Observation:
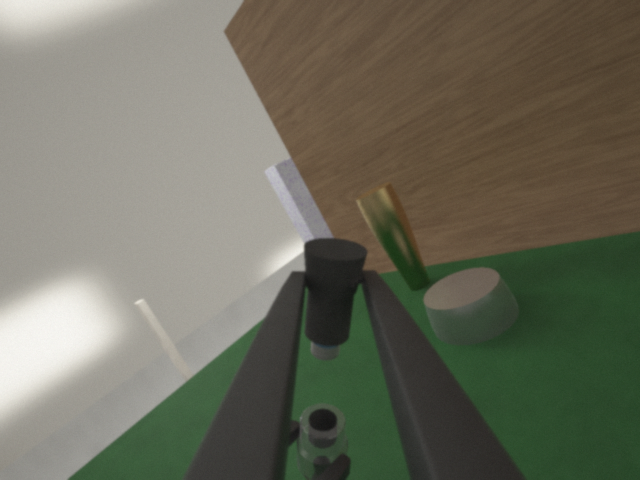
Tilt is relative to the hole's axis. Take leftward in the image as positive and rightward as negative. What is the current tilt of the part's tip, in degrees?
4°

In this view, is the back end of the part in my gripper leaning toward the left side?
No

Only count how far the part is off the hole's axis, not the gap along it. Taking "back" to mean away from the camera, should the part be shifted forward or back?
forward

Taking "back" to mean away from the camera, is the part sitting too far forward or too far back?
too far back

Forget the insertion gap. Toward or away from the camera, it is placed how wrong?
Too far away from the camera
